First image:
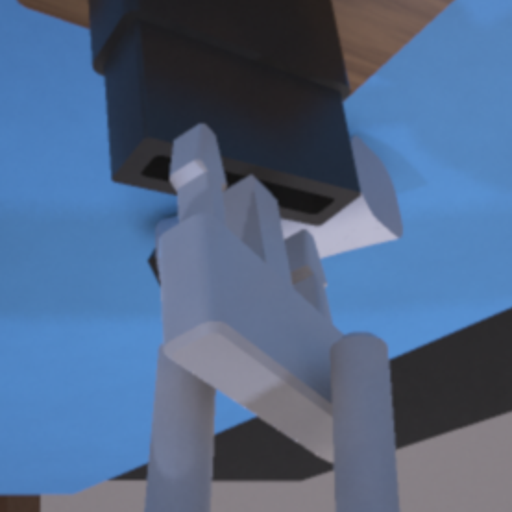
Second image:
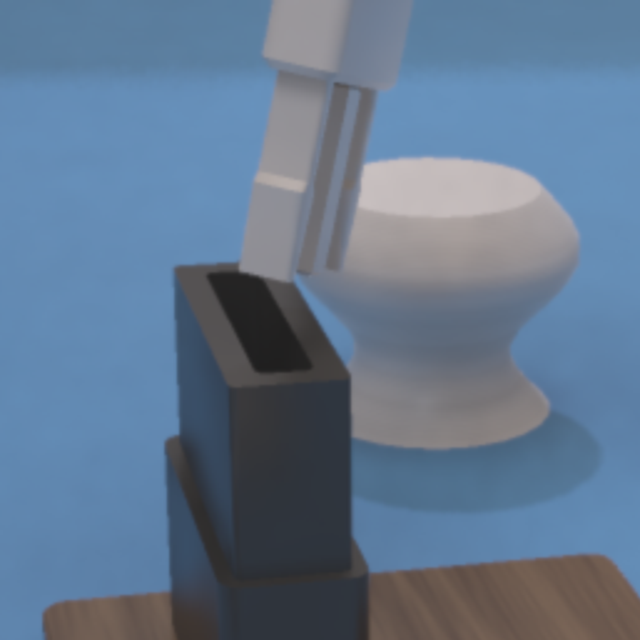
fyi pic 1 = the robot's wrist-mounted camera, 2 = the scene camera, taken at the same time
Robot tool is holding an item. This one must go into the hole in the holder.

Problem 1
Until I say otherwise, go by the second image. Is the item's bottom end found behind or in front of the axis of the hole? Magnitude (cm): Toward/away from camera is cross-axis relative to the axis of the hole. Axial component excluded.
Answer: behind, 0.4 cm
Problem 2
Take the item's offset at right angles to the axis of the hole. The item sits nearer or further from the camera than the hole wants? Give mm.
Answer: Further, 4 mm.
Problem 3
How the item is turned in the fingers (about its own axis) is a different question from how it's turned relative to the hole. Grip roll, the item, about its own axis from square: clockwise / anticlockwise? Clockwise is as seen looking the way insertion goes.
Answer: anticlockwise
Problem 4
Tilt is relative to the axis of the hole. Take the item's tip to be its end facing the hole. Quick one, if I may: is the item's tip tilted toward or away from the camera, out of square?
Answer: Toward
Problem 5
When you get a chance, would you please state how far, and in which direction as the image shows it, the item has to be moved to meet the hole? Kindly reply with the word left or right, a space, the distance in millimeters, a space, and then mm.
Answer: left 5 mm
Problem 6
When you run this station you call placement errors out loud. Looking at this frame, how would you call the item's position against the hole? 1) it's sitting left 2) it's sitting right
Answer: 2
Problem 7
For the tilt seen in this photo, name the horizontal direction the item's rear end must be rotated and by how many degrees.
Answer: Left, 12°
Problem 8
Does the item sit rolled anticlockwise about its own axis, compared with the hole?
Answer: no
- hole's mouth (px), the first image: (244, 187)
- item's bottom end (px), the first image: (249, 194)
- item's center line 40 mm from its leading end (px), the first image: (279, 386)
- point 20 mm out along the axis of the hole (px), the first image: (258, 288)
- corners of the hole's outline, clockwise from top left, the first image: (156, 153), (337, 199), (316, 215), (138, 175)
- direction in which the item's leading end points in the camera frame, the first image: [-0.16, -0.76, 0.63]
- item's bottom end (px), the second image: (293, 270)
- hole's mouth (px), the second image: (256, 318)
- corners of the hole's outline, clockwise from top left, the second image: (204, 272), (258, 269), (315, 370), (255, 374)
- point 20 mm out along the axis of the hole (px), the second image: (253, 155)
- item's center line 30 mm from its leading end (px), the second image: (343, 19)
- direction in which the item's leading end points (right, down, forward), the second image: [-0.21, 0.95, 0.23]
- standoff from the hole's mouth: 0.5 cm
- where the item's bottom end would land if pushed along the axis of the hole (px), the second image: (293, 308)
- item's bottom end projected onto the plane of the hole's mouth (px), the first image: (246, 170)
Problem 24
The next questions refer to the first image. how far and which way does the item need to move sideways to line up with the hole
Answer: 1 mm left
